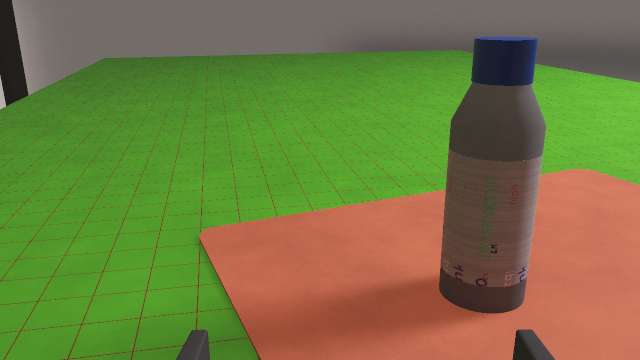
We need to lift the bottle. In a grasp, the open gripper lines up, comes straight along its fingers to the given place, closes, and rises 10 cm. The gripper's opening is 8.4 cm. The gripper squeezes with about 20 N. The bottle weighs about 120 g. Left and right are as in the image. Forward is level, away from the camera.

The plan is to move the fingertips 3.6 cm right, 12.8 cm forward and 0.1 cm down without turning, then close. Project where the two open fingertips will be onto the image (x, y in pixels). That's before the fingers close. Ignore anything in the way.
(329, 194) and (496, 193)

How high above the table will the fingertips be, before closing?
5.7 cm

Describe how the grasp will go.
A finger hits the bottle on the way in.
